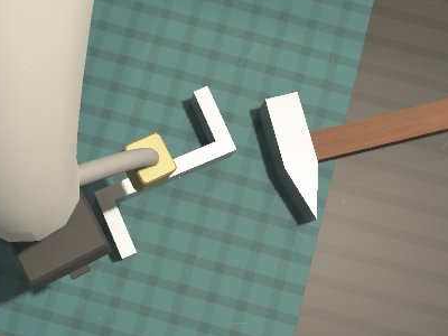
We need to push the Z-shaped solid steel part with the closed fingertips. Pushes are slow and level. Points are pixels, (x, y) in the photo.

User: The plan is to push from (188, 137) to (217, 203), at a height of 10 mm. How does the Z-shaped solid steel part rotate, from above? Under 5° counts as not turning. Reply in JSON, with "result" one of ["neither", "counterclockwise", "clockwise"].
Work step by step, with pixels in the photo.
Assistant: In the photo, it goes mostly down.
The center of mass is at (164, 173).
The push's line passes right of the center of mass.
Pushing down, right of the center of mass, turns it clockwise.
Answer: {"result": "clockwise"}
